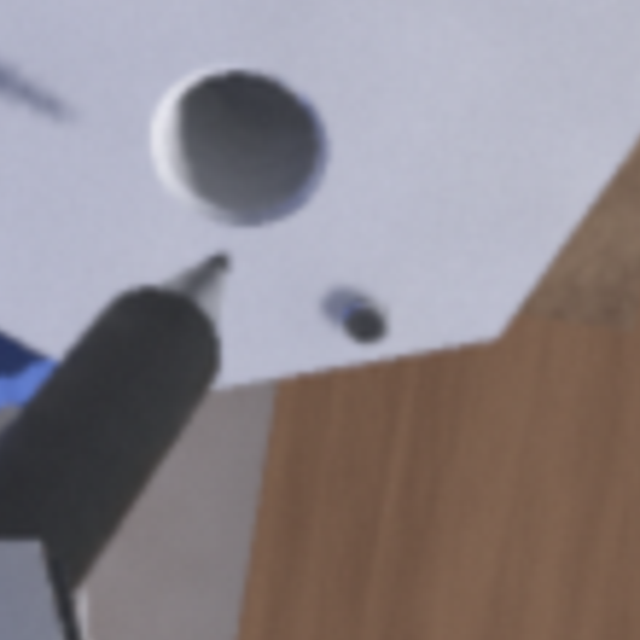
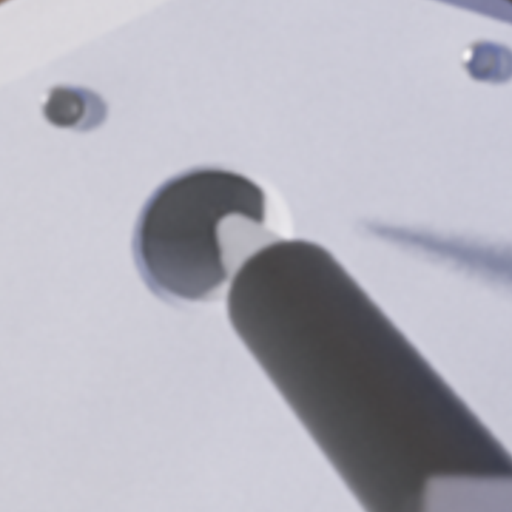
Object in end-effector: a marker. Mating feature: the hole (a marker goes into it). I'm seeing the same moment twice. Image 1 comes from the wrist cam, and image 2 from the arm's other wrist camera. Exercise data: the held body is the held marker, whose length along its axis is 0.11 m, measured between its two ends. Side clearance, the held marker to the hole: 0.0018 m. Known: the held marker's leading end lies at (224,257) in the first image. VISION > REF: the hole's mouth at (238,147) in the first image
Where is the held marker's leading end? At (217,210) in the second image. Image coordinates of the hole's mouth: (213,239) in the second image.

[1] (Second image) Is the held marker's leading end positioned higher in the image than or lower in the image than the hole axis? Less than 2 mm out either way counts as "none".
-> Higher
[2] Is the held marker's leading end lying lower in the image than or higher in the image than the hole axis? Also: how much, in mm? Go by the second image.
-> 6.6 mm higher
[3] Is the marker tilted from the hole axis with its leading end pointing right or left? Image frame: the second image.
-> Left
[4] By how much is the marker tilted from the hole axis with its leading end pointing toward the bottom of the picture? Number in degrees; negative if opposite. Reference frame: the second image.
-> -5
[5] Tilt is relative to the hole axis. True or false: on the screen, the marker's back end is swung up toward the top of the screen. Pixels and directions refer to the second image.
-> False
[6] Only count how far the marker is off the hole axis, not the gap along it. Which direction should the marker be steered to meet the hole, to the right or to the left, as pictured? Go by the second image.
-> It should be steered to the right.
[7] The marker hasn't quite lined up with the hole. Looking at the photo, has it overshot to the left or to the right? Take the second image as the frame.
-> It has overshot to the left.
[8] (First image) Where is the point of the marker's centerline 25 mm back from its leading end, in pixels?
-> (145,364)
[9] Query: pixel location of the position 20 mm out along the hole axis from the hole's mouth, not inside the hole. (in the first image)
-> (199,238)
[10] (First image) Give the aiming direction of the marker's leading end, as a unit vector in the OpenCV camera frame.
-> [0.42, -0.34, 0.84]
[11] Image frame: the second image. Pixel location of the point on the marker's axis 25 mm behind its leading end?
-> (299,311)
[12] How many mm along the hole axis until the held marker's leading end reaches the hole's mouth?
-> 10.2 mm
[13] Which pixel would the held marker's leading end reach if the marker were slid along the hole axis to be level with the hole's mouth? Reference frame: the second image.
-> (198,181)
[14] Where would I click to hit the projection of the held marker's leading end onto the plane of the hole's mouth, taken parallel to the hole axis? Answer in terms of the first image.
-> (243,210)
